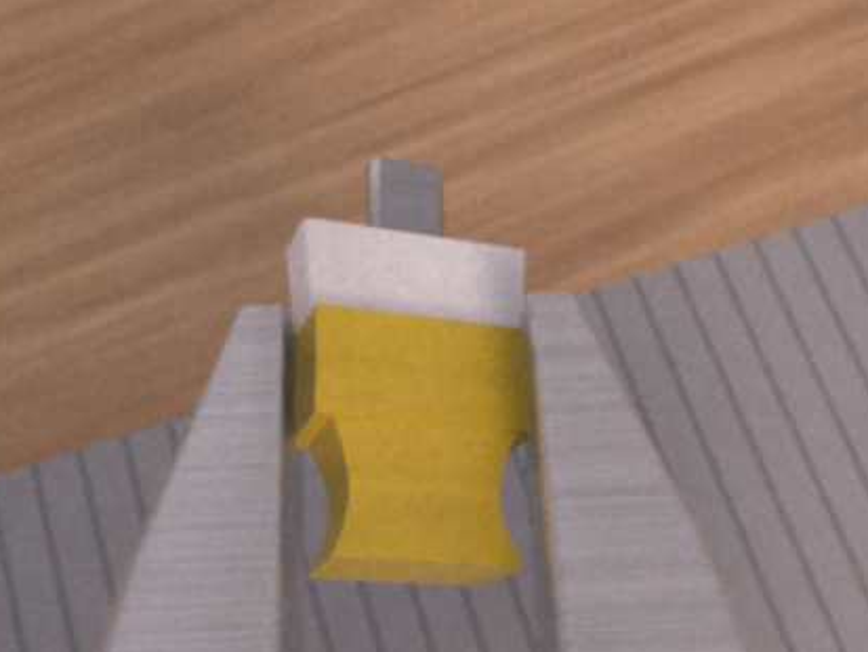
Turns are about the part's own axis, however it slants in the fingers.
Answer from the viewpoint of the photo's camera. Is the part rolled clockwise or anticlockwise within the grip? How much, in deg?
Clockwise, 21°

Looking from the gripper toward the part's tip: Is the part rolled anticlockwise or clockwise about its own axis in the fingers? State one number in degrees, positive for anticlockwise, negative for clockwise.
-21

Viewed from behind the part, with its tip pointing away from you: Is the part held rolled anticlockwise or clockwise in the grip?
Clockwise

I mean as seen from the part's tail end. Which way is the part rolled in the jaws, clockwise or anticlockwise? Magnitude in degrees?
Clockwise, 21°
